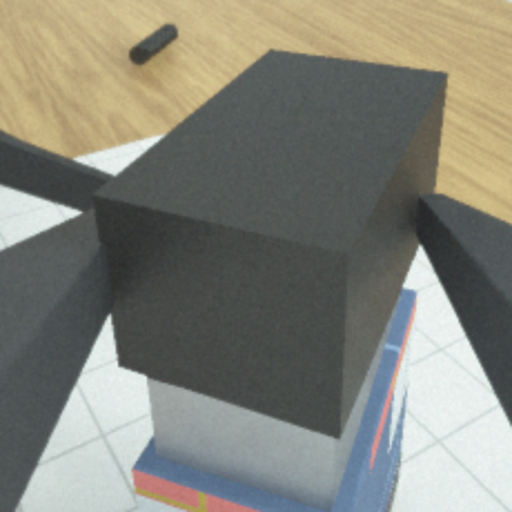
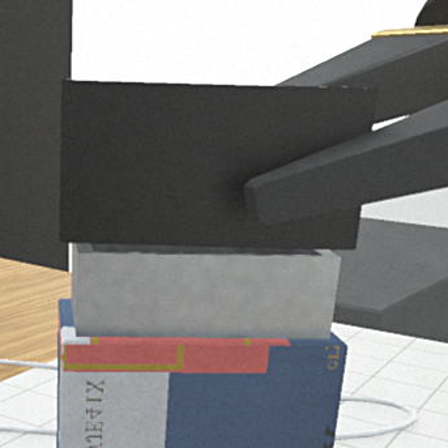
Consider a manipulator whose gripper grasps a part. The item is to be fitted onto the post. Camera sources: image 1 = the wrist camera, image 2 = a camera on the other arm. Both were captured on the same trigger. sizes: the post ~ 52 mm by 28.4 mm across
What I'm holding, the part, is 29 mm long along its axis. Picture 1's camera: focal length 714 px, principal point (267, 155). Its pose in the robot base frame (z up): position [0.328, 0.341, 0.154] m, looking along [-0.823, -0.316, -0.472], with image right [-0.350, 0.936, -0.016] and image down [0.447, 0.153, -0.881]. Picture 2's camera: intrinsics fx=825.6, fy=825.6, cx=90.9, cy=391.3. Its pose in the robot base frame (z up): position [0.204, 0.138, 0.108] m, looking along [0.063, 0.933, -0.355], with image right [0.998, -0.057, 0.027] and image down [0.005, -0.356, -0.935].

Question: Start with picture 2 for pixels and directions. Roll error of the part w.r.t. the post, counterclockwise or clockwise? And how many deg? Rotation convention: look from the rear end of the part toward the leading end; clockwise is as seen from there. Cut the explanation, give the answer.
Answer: clockwise, 2.7°

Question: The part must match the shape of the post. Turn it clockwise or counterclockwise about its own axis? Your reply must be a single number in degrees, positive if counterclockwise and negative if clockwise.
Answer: 2.7

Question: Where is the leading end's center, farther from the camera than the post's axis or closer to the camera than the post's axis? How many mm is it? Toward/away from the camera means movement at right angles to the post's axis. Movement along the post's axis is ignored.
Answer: 0 mm

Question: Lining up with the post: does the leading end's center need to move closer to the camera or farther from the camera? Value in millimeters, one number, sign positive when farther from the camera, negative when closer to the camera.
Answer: 0

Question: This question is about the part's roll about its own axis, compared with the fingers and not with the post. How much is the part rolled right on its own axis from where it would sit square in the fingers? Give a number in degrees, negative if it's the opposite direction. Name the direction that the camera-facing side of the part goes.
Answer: -22.6

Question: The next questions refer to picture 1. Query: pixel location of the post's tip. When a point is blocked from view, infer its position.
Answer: (295, 291)

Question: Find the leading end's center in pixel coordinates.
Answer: (297, 281)

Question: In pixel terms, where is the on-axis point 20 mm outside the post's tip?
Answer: (295, 189)

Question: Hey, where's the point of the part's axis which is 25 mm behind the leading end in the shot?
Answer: (298, 149)

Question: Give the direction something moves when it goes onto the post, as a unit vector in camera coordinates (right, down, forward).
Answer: [0.02, 0.88, 0.47]

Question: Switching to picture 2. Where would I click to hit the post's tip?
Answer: (197, 241)

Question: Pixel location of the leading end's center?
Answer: (196, 231)

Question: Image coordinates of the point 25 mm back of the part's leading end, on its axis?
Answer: (205, 106)

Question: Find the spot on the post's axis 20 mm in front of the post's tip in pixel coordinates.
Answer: (204, 143)

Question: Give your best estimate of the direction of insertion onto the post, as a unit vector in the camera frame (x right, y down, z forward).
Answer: [-0.03, 0.93, 0.35]

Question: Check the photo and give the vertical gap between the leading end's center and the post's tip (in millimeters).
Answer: 2 mm

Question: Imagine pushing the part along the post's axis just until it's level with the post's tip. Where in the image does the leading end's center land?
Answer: (196, 241)

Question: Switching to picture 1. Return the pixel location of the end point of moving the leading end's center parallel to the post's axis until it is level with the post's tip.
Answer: (297, 290)

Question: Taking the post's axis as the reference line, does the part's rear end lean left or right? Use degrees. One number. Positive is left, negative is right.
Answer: 0.0
